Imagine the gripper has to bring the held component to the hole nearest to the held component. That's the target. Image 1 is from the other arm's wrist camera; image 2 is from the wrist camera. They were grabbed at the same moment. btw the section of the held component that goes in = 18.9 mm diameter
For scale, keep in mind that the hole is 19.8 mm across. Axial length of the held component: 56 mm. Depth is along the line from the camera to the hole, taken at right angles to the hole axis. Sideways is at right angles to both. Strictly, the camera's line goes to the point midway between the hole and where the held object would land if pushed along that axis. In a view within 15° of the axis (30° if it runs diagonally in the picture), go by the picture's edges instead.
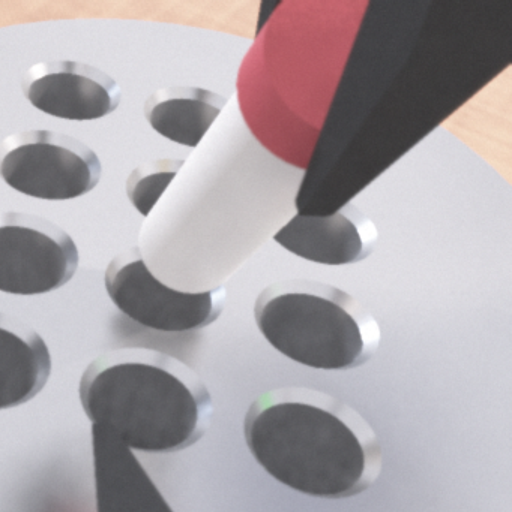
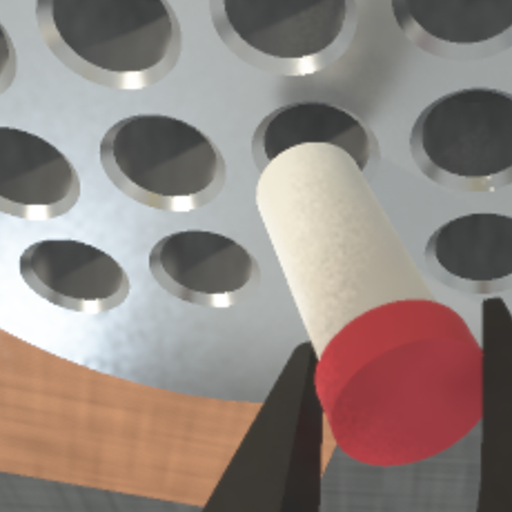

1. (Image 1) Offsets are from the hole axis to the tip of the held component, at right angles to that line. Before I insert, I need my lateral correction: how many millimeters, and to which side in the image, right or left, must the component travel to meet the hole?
1.1 mm, left
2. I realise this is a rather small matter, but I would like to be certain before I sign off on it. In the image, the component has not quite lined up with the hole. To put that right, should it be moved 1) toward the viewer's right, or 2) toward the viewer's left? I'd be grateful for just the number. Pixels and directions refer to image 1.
2
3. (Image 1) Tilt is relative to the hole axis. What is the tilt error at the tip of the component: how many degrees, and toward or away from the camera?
21° away from the camera
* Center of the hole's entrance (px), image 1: (164, 286)
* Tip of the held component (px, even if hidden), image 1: (186, 247)
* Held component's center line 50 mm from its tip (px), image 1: (325, 87)
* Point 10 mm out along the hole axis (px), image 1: (180, 248)
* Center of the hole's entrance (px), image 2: (315, 154)
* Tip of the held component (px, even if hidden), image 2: (308, 187)
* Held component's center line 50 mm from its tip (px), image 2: (399, 374)
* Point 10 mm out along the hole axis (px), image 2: (310, 191)
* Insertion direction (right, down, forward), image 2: [0.06, -0.76, 0.64]
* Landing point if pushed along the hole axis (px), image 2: (313, 149)
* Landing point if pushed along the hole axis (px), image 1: (170, 287)
